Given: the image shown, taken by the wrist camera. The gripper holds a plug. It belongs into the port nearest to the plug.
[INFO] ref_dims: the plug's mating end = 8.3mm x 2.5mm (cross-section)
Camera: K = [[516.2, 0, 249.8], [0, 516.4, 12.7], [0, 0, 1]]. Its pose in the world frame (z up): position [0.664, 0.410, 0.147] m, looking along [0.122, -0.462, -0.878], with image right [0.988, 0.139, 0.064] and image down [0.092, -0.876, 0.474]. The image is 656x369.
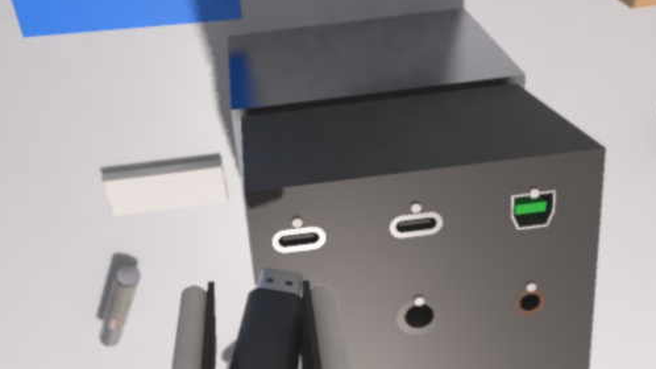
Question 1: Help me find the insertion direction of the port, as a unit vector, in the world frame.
[0.06, -0.23, -0.97]

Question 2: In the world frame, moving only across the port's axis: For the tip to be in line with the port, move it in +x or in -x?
+x

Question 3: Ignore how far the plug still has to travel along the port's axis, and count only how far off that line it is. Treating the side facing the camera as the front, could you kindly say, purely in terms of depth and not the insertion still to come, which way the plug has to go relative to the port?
Toward the front

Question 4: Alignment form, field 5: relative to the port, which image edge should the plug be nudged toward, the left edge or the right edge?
Right edge

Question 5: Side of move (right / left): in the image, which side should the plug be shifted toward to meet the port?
Right

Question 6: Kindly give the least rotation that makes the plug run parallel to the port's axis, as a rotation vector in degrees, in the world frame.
[-3, 13, -3]

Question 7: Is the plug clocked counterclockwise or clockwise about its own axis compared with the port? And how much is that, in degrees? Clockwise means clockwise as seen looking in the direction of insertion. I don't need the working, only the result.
Clockwise, 6.6°

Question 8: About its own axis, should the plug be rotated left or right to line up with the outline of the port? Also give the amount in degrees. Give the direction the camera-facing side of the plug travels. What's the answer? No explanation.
Left, 6.6°

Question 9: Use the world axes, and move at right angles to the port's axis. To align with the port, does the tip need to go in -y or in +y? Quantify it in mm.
+y, 2.1 mm

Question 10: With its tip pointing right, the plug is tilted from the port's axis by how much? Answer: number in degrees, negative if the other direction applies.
13.8

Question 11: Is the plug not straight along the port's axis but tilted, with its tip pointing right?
Yes

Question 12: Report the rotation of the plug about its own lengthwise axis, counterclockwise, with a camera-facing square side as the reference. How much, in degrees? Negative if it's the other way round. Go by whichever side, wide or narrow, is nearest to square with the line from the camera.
7.5

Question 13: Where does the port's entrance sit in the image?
(298, 239)

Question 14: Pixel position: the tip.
(281, 274)

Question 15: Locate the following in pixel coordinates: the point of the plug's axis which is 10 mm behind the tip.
(273, 316)

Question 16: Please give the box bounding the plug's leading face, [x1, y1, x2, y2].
[261, 266, 302, 281]

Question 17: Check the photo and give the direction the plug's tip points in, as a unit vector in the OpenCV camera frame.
[0.20, -0.28, 0.94]

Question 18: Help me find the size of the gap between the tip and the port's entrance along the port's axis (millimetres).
7.7 mm

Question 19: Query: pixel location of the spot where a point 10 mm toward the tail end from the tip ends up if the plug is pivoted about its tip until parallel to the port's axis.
(287, 315)

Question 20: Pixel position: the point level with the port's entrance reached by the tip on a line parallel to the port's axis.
(278, 246)
